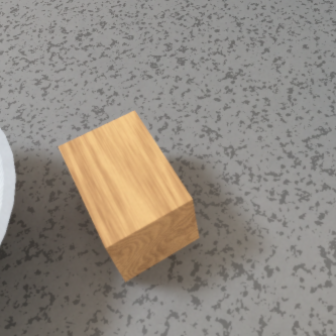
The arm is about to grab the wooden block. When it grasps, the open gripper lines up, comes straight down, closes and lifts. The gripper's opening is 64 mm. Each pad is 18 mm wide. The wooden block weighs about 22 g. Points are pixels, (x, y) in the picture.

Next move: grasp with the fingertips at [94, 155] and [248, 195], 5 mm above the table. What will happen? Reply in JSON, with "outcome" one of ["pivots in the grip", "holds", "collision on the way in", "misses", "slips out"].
{"outcome": "slips out"}
